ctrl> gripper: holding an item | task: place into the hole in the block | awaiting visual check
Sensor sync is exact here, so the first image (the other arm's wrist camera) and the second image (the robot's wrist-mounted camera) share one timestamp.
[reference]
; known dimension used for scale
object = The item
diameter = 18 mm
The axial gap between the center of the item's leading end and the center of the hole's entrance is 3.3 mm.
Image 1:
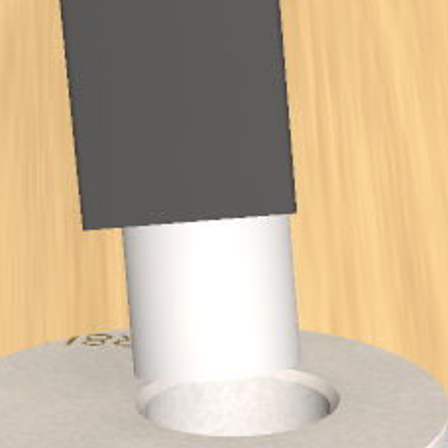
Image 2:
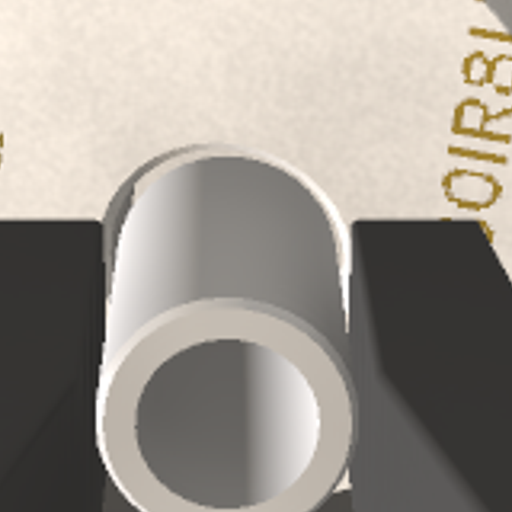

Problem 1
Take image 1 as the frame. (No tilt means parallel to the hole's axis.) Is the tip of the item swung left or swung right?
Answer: It's swung right.
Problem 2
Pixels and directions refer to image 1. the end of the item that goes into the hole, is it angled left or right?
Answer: right
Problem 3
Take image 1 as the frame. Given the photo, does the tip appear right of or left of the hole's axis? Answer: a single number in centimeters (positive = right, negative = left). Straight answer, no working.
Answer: -0.20
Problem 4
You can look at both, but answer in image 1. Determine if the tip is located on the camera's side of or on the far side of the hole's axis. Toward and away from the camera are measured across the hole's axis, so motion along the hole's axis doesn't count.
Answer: Far side
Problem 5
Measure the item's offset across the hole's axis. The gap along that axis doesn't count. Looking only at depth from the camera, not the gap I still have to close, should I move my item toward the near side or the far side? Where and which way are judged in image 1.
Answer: Toward the near side.
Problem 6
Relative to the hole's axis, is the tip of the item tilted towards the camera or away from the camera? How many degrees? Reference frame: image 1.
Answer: Towards, 9 degrees
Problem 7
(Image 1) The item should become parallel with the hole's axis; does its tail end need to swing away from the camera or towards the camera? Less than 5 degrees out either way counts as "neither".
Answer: Towards
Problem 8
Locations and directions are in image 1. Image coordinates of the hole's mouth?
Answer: [237, 397]
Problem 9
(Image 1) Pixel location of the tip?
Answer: [217, 366]
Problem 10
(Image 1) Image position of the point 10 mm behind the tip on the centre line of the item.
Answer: [209, 274]
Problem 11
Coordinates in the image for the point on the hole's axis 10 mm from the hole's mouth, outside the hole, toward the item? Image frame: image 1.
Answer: [234, 307]
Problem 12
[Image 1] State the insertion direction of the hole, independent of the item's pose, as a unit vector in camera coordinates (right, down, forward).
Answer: [0.04, 0.98, 0.20]
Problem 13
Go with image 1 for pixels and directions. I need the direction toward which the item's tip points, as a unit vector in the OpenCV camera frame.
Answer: [0.08, 1.00, 0.03]
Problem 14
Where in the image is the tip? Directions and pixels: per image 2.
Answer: [227, 260]
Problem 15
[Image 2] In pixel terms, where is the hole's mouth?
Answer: [224, 264]
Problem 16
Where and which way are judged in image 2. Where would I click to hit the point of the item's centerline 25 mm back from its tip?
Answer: [227, 407]
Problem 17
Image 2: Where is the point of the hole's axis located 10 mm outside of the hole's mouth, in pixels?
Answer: [204, 322]
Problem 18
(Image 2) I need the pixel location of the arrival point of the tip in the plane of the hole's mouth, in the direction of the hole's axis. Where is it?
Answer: [233, 242]
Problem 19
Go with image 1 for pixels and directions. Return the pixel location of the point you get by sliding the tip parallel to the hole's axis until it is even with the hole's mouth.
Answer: [218, 395]
